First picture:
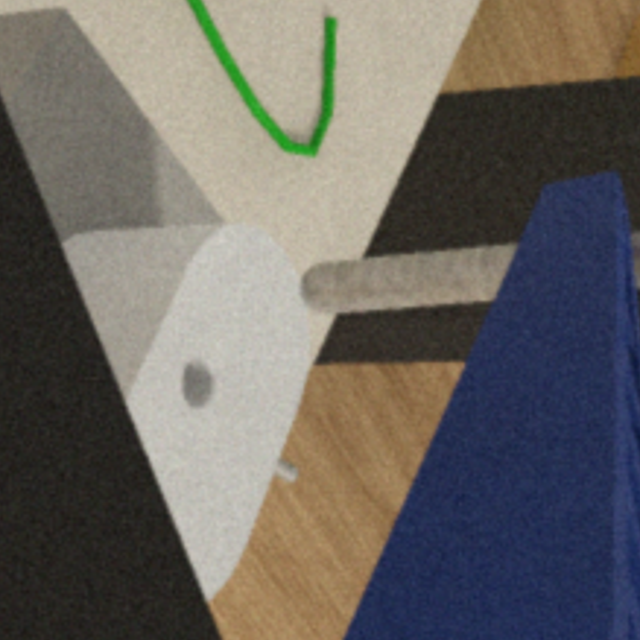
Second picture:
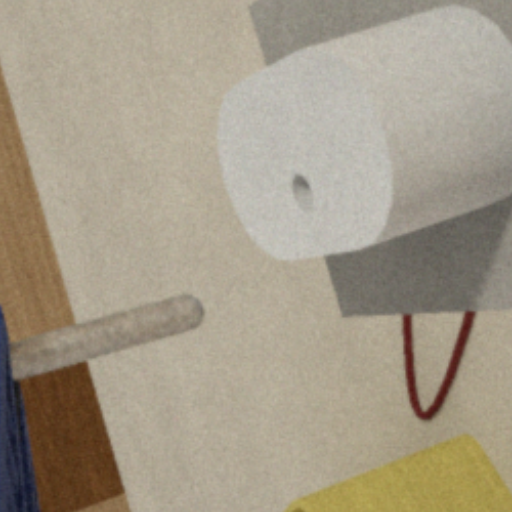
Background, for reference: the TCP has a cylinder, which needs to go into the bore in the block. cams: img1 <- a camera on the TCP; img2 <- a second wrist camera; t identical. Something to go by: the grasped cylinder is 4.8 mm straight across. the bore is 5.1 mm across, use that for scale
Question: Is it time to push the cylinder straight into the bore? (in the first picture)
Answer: Not yet. Swing the cylinder's tail end 3 deg toward the bottom of the picture and 5 deg toward the viewer, pivoting on its tip. Move the cylinder 8.7 mm toward the bottom of the picture and 5.9 mm away from the viewer. Then slide it straight in.
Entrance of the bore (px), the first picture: (199, 382)
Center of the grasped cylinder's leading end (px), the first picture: (302, 289)
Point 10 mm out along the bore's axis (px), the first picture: (284, 381)
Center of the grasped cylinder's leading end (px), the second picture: (202, 307)
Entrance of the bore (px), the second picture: (301, 194)
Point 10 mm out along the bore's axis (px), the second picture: (231, 217)
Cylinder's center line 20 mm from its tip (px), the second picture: (55, 349)
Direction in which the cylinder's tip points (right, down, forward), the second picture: [0.96, -0.27, 0.10]
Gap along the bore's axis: 15.9 mm
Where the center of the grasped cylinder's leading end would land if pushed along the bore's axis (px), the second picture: (310, 270)
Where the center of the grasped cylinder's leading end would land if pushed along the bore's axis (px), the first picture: (161, 295)
